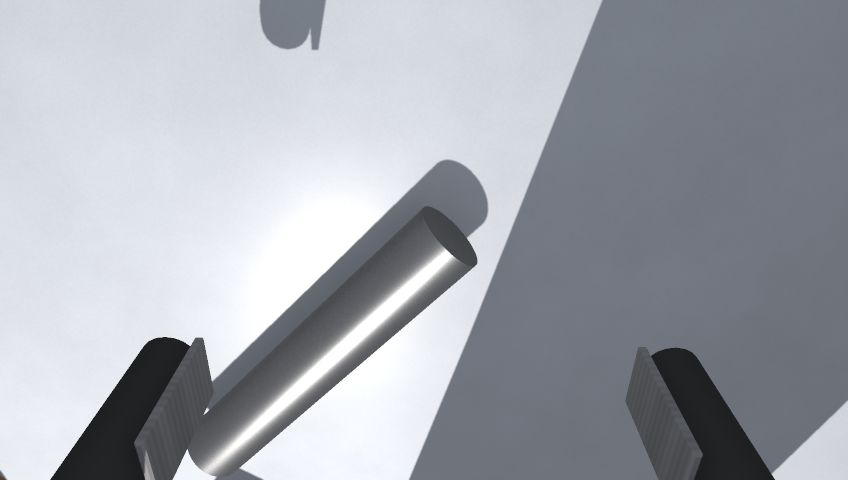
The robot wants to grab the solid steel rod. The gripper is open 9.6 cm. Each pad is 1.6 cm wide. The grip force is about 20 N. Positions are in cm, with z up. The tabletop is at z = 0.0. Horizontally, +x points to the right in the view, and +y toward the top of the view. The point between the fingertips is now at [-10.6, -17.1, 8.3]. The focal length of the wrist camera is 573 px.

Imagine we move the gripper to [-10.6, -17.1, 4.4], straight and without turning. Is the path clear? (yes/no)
yes

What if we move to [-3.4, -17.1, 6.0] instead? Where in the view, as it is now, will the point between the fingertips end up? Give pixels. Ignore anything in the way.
[697, 313]

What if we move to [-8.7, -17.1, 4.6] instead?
[487, 283]

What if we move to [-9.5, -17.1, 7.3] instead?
[465, 343]

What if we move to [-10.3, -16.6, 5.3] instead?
[434, 283]

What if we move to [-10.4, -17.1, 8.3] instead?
[427, 369]

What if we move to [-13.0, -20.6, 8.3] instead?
[328, 475]

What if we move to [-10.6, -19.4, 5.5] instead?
[421, 368]

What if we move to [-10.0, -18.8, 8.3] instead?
[444, 424]
